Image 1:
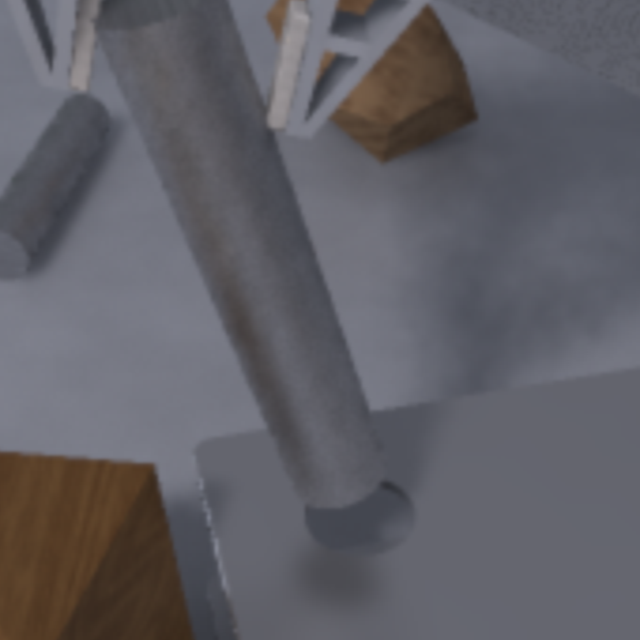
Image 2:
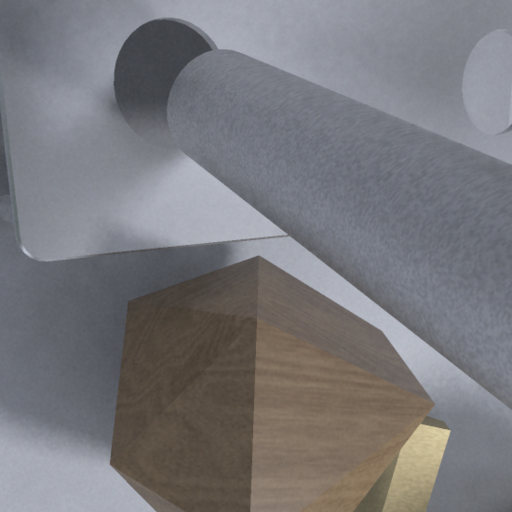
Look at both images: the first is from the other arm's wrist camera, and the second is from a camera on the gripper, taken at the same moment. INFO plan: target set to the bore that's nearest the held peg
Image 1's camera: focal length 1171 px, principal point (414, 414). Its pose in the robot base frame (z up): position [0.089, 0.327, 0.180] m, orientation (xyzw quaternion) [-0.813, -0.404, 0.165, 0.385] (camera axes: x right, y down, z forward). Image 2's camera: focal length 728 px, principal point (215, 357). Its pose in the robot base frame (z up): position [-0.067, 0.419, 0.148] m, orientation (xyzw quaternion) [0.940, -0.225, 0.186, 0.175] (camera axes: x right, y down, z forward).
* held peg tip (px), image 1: (339, 472)
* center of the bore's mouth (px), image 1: (360, 514)
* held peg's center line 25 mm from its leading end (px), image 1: (294, 355)
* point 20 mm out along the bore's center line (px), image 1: (362, 425)
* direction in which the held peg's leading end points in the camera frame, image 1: [0.22, 0.71, 0.67]
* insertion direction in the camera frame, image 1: [-0.04, 0.76, 0.65]
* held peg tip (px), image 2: (219, 108)
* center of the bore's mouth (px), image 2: (173, 85)
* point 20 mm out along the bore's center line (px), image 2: (231, 72)
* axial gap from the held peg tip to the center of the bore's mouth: 12.4 mm
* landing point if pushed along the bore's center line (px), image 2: (184, 113)
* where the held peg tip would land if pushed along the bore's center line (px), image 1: (339, 526)

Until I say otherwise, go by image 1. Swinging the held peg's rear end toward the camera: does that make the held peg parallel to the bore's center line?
no

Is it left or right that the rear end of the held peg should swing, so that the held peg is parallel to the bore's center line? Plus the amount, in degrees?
15° right

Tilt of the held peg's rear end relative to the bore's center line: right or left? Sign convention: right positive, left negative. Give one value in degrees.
-15

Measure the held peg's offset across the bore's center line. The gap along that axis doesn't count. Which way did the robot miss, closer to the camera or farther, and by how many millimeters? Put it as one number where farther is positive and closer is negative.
-2.7 mm

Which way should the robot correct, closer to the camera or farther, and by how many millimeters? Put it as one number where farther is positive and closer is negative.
+2.7 mm

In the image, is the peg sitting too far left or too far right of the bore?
Left

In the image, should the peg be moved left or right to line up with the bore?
Right

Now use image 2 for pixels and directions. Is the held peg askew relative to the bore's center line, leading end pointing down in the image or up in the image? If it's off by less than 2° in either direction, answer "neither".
up

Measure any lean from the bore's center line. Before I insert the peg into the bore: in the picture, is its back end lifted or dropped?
Dropped
